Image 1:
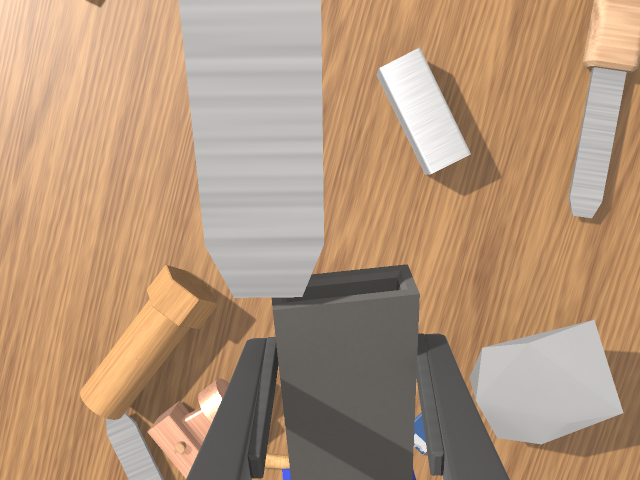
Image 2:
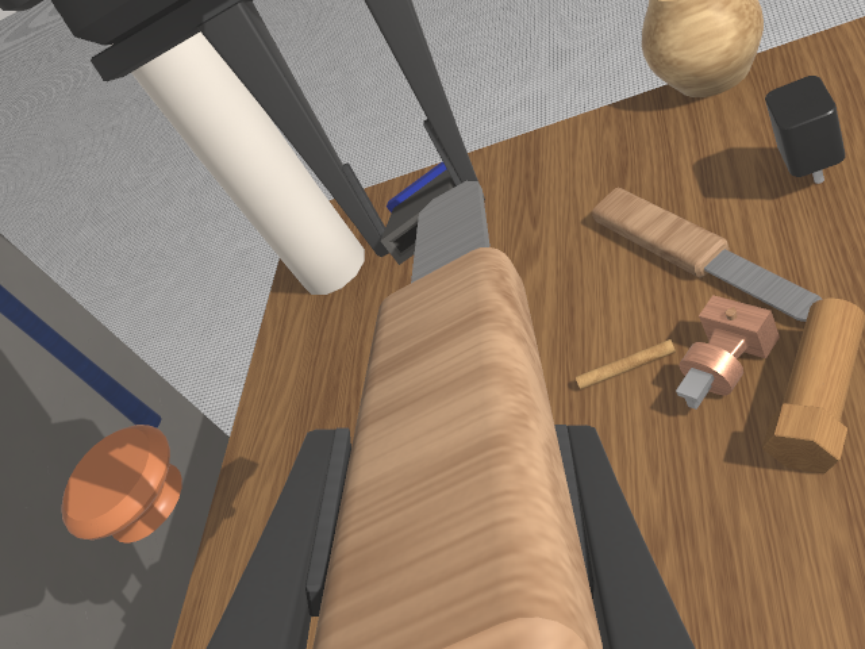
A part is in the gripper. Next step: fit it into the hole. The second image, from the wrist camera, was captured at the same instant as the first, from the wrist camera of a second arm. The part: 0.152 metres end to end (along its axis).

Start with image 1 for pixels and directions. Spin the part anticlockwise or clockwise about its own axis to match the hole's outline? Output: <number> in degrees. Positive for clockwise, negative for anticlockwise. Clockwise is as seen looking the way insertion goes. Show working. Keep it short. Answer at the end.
Across its tip, its midline runs from [234, 295] to [302, 294]
Matched to the hole, that would run from [234, 297] to [302, 292]
So it's rolled about 7° clockwise
Answer: -7
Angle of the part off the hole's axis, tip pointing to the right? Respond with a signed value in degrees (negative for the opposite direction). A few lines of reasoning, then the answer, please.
Tip at [268, 295]
30 mm back along its center line: [254, 62]
If it were straight, that would be at [243, 69]
The difference has a component of 10.6 px to the right
At about 9.28 px/mm, that's 10.6 / 9.28 = 1.1 mm
Its rear end leans asin(1.1 / 30) = 2° that way, so its tip points to the left
Answer: -2
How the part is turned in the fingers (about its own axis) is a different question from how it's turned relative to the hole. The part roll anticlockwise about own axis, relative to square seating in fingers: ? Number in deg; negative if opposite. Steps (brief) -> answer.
Across its tip, its midline runs from [234, 295] to [302, 294]
Square in the fingers, that would run from [240, 287] to [297, 303]
So it's rolled about 28° anticlockwise
Answer: 28
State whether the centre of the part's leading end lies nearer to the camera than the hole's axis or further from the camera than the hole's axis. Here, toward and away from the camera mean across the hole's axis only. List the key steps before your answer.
Image 1: tip at [268, 295], hole at [343, 286]
Image 2: tip at [450, 192], hole at [423, 228]
Let g be the gap along the axis, d the offset away from image 1's camera, and s the offset to the right in image 1
s ≈ -10.1 mm
In image 1 it looks -0.9 mm out along the axis: 0.81 g + 0.59 d + 0.04 s = -0.9
In image 2 it looks 4.4 mm across the axis (right is positive): 0.7 d - 0.71 s = 4.4
Solving: g = 2.3 mm, d = -4.0 mm
Answer: nearer
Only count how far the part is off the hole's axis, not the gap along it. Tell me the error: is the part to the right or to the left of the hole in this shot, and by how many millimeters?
To the left, 10.1 millimeters
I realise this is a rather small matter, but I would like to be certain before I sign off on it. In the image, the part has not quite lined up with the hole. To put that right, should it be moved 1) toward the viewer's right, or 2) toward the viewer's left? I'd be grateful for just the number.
1
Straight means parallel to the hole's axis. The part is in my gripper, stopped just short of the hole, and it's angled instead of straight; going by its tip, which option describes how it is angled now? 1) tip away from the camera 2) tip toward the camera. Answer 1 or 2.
2
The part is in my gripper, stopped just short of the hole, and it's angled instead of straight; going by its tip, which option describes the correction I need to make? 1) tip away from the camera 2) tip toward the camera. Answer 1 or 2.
1
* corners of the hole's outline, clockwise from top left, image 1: [285, 285], [396, 273], [401, 286], [286, 299]
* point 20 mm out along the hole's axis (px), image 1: [338, 153]
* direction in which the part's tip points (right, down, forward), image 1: [0.01, 0.89, 0.46]
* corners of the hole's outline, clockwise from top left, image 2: [392, 242], [447, 203], [455, 214], [400, 253]
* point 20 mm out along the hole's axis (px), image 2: [419, 248]
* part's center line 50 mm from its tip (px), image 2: [450, 265]
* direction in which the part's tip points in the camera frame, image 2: [0.01, -0.39, 0.92]
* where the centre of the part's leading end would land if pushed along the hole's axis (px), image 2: [450, 190]
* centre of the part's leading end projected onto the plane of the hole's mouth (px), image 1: [270, 309]
